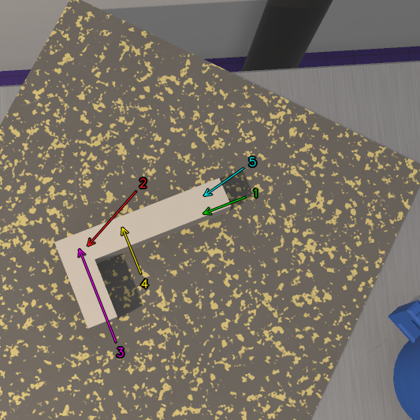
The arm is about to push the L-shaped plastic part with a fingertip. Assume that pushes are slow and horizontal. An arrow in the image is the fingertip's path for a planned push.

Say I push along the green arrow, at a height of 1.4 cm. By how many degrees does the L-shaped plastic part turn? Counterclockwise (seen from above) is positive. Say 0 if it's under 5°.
0
